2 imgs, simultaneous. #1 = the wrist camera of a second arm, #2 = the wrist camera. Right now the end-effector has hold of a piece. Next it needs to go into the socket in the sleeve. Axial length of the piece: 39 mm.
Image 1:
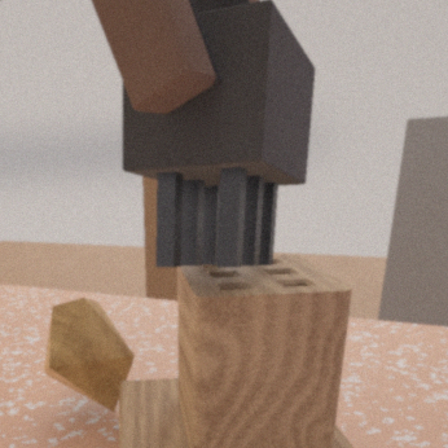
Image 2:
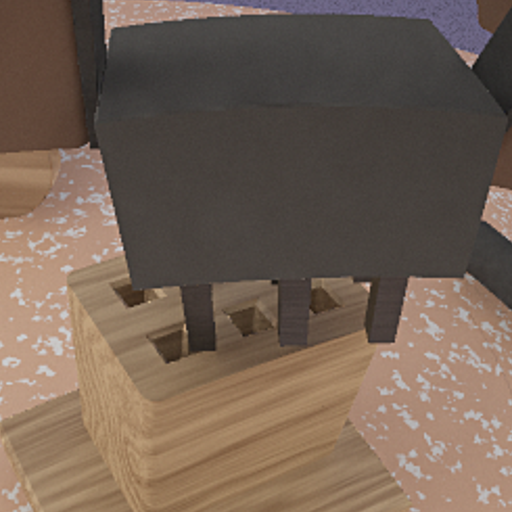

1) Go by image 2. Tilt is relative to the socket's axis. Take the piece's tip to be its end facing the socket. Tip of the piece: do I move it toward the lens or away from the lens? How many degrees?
Toward the lens, 4°
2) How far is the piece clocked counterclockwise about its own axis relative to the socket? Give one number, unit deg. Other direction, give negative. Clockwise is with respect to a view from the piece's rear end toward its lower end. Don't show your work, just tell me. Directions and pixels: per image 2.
-27
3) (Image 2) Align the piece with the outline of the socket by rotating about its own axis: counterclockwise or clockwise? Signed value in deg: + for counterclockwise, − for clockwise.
+27
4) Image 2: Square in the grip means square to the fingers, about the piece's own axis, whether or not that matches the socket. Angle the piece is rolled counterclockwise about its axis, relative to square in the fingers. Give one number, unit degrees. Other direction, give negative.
0
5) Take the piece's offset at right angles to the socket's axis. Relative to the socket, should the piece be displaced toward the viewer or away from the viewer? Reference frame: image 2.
Away from the viewer
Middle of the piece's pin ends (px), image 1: [218, 266]
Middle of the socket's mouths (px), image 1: [252, 272]
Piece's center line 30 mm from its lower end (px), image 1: [225, 101]
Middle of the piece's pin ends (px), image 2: [287, 305]
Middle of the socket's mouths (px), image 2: [229, 291]
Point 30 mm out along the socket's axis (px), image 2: [256, 110]
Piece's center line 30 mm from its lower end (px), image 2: [289, 119]
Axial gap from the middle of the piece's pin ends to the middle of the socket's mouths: 2.6 mm
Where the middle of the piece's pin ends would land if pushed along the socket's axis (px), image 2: [283, 317]
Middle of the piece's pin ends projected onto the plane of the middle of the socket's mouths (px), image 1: [218, 278]
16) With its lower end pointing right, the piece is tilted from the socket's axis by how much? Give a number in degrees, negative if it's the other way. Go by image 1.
-1
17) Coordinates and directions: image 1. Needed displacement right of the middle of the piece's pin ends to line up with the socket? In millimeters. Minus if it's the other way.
+7.1
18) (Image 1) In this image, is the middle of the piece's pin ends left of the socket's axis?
Yes
